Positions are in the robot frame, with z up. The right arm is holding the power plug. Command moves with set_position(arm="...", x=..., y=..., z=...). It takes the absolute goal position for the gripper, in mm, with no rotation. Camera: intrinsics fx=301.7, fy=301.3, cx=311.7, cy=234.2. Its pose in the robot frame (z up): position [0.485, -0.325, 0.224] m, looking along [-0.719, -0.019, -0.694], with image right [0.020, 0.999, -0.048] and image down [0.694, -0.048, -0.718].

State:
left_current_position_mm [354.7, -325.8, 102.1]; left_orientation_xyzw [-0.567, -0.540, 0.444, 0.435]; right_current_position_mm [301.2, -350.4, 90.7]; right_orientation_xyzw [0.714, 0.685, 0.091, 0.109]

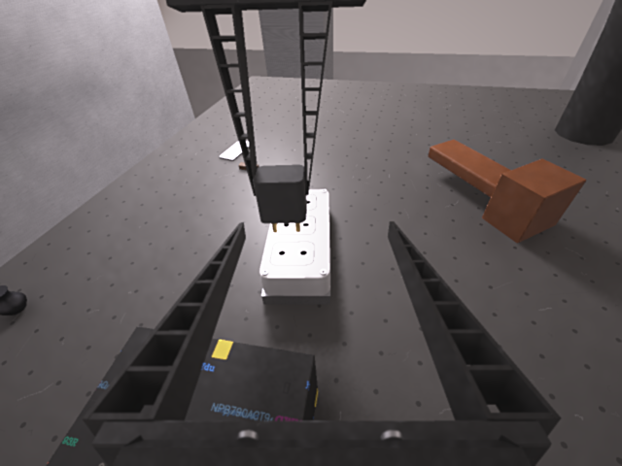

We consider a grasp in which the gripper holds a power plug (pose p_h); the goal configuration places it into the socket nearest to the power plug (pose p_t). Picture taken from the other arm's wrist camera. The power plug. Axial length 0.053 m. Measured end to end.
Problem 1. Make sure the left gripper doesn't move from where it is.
set_position(arm="left", x=354.7, y=-325.8, z=102.1)
